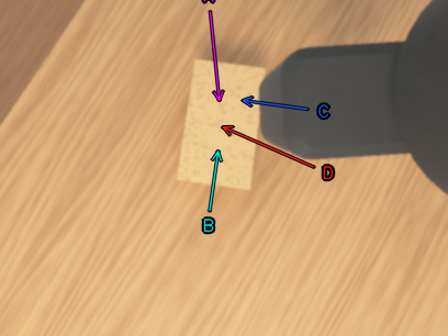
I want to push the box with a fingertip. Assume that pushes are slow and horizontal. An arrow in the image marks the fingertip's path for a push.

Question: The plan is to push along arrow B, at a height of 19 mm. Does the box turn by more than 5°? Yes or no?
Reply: No
